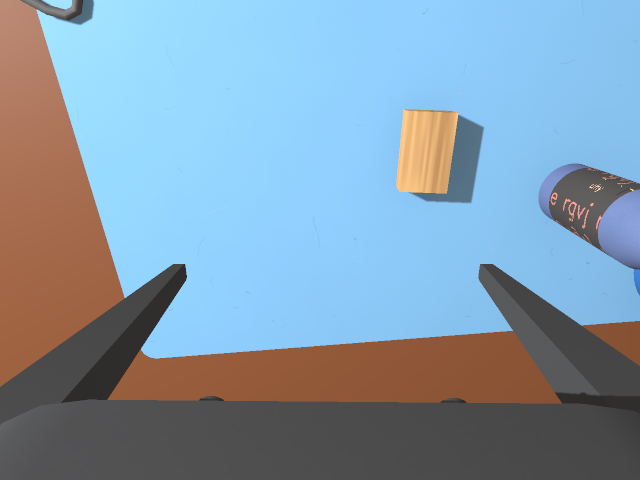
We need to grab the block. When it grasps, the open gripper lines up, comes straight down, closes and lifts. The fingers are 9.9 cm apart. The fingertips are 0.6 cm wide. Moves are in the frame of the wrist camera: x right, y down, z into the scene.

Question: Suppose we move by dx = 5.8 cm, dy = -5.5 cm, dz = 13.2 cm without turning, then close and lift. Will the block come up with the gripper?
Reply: Yes

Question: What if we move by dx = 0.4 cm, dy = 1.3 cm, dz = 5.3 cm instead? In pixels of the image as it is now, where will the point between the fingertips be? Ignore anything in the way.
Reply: (337, 291)

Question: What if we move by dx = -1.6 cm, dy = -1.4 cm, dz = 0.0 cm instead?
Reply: (283, 230)

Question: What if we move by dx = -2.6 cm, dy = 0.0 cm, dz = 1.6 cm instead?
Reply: (261, 267)

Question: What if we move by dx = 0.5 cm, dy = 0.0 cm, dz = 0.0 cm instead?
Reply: (346, 269)

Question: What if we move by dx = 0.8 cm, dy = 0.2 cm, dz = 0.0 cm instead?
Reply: (353, 275)

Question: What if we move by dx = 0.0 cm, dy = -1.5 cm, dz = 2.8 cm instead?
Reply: (329, 229)

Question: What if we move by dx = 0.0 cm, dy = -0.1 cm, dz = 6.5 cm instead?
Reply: (327, 258)

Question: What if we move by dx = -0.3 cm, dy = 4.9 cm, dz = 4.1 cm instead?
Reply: (321, 375)
